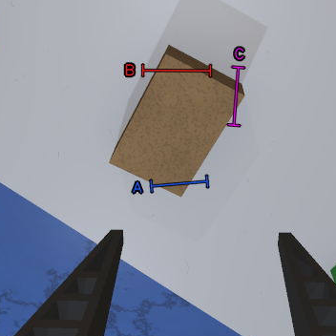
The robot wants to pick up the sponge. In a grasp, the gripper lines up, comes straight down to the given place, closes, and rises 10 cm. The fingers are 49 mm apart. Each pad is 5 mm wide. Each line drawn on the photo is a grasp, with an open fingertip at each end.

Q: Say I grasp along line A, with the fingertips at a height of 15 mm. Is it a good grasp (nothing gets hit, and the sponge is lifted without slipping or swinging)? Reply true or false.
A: false
